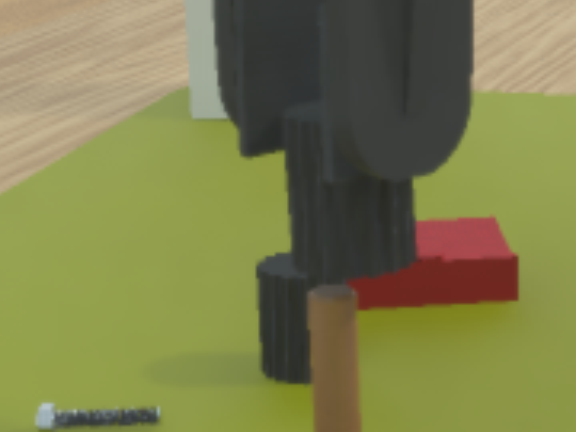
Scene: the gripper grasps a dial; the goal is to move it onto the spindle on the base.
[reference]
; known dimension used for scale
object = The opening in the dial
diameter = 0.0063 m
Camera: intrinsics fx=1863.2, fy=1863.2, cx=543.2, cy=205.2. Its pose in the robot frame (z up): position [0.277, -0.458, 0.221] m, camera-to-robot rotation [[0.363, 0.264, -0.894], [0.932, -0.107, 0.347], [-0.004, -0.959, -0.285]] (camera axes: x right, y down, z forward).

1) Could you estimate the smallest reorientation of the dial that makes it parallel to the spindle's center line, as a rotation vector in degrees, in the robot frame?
[-1, 2, 0]
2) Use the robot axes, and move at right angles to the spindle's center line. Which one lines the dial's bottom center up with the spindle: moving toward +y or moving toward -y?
-y
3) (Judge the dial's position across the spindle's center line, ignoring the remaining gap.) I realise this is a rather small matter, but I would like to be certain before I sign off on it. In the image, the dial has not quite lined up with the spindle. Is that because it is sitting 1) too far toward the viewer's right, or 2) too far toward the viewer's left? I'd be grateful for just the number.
1
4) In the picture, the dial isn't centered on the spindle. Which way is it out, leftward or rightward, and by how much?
Rightward, 3 mm
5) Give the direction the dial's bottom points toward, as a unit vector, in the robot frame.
[0.04, 0.02, -1.00]
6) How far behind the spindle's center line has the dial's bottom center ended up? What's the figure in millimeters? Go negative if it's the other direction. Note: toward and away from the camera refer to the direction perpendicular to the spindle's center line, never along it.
+2
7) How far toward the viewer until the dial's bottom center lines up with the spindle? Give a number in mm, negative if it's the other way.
+2
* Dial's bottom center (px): (355, 261)
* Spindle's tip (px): (332, 290)
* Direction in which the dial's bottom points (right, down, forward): [0.04, 0.97, 0.25]
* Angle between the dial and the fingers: 3°
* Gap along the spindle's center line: 3 mm
